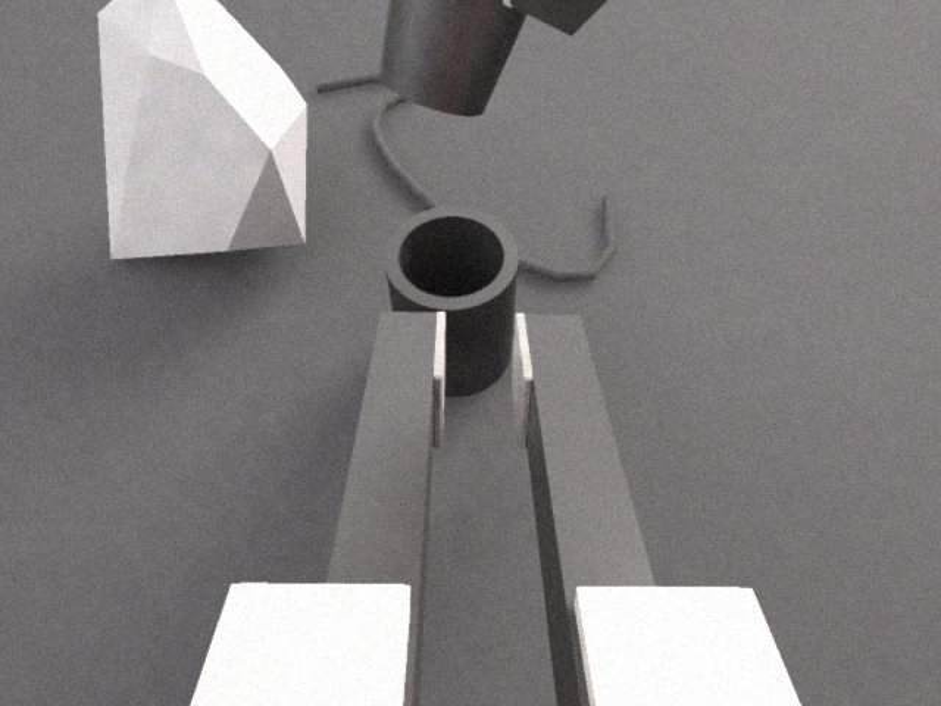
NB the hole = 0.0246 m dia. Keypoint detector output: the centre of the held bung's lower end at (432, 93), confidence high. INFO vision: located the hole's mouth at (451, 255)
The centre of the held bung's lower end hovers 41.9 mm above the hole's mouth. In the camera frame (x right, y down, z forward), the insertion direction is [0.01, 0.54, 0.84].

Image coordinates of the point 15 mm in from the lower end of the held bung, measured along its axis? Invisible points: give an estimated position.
(456, 9)
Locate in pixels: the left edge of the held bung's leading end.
(378, 76)
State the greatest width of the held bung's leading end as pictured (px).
111 px
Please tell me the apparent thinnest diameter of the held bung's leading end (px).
29 px
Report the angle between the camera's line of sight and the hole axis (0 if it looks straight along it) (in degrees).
40°
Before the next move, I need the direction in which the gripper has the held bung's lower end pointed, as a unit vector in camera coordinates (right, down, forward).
[-0.31, 0.79, 0.53]
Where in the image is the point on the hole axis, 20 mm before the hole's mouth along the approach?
(448, 192)
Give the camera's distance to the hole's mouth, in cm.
16.9 cm
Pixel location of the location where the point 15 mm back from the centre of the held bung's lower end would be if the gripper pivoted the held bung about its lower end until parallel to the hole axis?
(427, 18)
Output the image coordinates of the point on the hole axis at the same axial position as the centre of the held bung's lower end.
(445, 106)
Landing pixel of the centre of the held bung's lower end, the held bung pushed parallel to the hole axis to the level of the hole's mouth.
(441, 243)
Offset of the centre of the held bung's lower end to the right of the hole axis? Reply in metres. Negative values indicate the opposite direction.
-0.002
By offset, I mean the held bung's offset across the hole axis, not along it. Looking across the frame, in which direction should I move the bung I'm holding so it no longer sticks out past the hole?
To the right.
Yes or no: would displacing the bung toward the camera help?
Yes
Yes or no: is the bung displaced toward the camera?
No
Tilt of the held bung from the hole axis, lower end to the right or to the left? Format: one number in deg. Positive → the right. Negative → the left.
-20
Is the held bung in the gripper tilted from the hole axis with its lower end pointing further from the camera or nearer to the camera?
nearer
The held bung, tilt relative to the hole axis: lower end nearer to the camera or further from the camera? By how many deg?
nearer, 22°
